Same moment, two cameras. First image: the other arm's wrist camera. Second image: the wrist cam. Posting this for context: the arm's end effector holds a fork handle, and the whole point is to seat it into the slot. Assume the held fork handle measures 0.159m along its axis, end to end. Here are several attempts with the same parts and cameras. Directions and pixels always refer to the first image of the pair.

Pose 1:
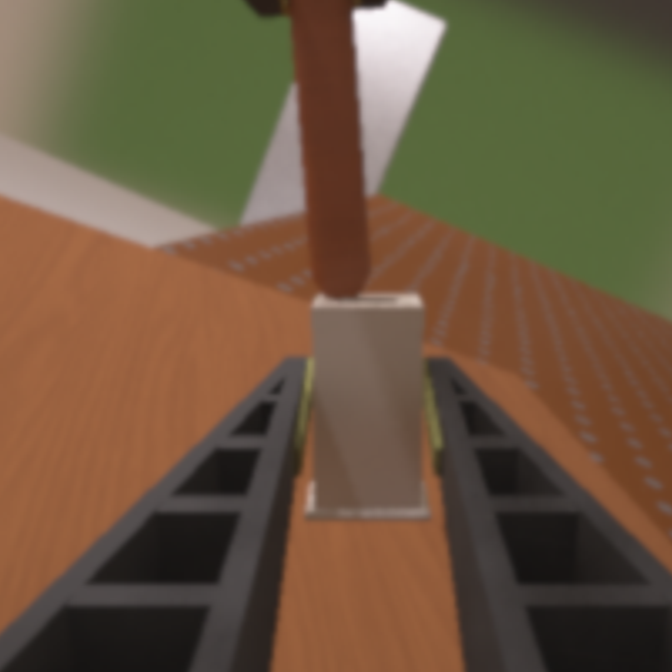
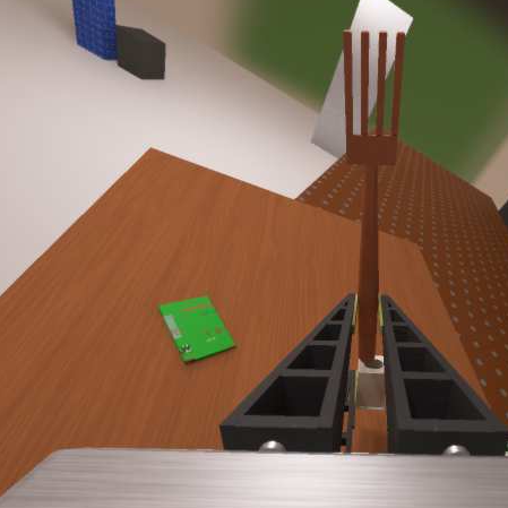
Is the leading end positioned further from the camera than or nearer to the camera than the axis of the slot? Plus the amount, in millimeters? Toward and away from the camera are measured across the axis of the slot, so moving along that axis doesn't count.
further, 2.1 mm
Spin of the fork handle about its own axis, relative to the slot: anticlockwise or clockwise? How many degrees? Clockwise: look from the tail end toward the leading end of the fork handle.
0°
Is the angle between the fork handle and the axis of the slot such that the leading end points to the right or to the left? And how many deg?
right, 4°
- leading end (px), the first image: [342, 296]
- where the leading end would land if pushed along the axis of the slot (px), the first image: [342, 298]

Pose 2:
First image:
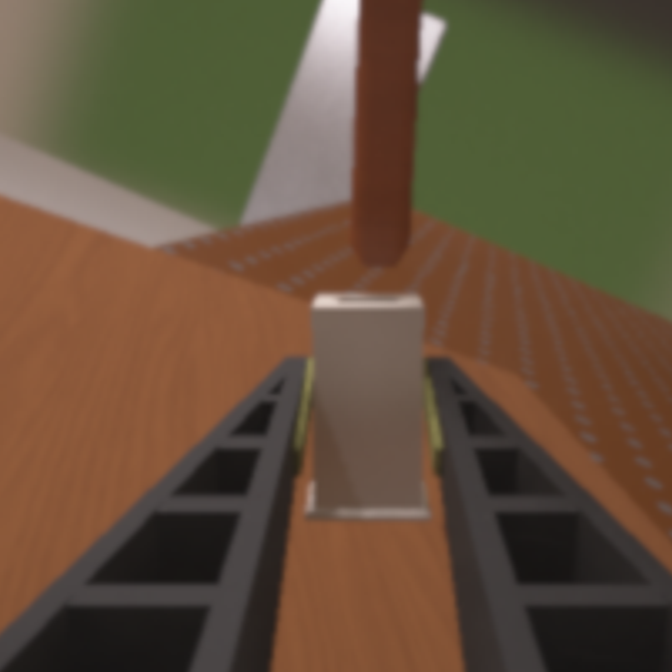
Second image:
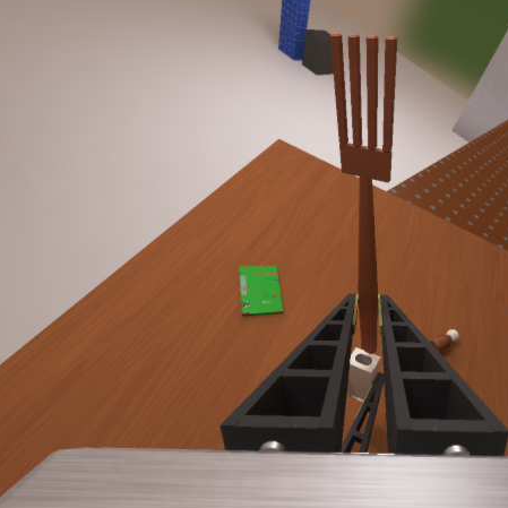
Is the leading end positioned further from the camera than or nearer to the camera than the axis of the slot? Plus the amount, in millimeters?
further, 3.9 mm
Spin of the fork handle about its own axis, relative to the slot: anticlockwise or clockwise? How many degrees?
0°
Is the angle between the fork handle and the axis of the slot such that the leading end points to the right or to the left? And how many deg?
left, 2°
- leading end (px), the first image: [378, 264]
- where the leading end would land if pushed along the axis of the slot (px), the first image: [378, 297]
